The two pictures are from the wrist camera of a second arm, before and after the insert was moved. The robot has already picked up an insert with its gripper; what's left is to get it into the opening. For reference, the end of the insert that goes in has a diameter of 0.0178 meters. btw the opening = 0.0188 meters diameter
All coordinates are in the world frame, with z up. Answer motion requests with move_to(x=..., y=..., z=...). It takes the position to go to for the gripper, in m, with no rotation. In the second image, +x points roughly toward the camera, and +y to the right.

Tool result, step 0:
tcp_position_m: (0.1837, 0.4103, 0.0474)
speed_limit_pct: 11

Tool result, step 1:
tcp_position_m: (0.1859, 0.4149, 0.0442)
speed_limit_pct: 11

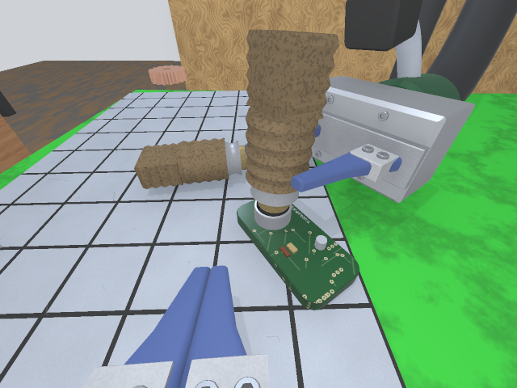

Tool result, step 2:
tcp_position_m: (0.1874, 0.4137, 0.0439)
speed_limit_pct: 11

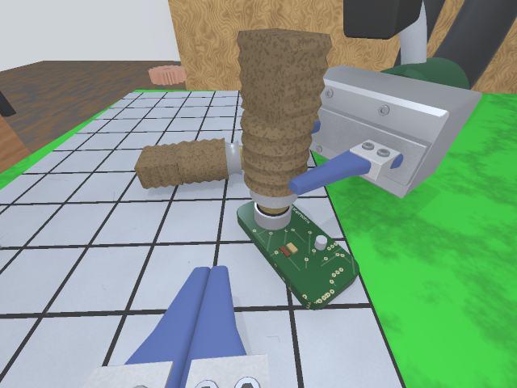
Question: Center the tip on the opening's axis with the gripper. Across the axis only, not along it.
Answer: move_to(x=0.1874, y=0.4135, z=0.0439)
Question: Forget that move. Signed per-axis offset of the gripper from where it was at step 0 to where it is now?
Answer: (0.0037, 0.0034, -0.0035)
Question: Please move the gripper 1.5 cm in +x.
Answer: move_to(x=0.2024, y=0.4137, z=0.0439)
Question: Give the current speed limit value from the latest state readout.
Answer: 11%
